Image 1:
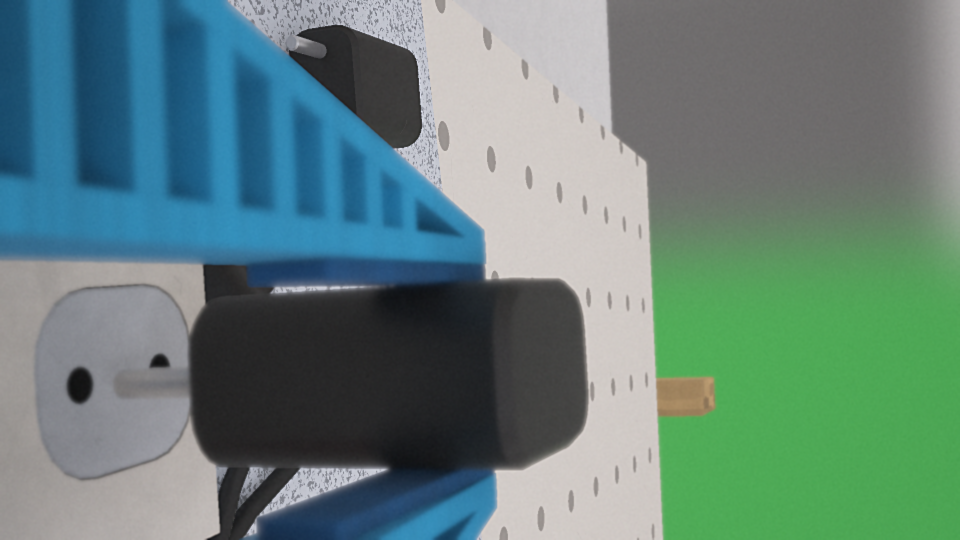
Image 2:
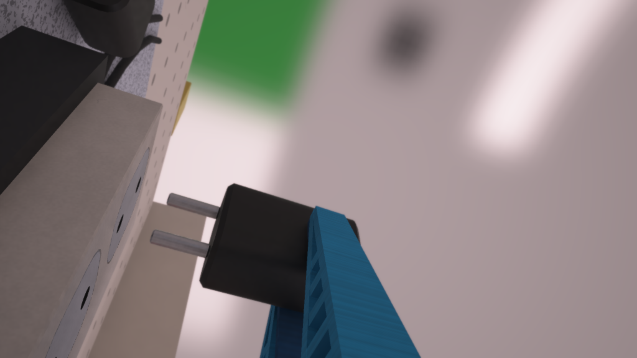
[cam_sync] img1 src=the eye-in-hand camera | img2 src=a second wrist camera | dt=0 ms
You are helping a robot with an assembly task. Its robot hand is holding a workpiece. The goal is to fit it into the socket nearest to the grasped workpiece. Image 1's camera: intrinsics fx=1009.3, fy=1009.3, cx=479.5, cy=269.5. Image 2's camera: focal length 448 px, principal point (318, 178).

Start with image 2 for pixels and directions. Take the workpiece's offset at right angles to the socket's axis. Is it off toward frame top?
No

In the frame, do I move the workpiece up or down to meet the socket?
up

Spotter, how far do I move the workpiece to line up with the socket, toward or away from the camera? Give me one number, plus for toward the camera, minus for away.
-1 mm

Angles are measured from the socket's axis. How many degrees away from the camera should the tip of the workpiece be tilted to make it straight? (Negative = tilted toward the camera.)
-2°
